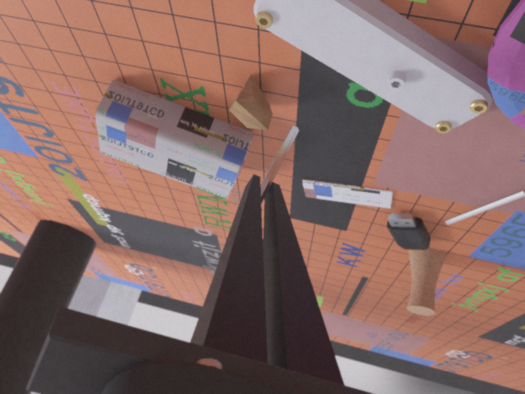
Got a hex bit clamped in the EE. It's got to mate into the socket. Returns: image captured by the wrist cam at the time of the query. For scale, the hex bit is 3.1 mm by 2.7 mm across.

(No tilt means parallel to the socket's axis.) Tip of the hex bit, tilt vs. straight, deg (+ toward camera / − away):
-8°
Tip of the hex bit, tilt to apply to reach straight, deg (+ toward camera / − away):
8°
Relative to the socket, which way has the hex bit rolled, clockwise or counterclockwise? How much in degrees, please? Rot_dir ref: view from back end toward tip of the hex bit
Hard to tell from this view: probably between 13 degrees clockwise and 25 degrees counterclockwise. A closer look or another angle would help.
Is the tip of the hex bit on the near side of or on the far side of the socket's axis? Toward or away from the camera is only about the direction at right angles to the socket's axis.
Far side
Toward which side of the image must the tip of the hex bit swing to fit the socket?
Left
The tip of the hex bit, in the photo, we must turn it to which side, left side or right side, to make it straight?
left
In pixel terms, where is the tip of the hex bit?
(295, 128)
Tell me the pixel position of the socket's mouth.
(396, 84)
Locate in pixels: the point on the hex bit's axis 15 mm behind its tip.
(279, 159)
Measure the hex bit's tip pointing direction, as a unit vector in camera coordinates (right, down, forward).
[0.39, -0.75, 0.54]
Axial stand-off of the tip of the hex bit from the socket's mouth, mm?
24 mm
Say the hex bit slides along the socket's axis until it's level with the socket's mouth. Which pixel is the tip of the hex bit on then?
(309, 76)
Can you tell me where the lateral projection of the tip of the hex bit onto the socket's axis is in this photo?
(386, 140)
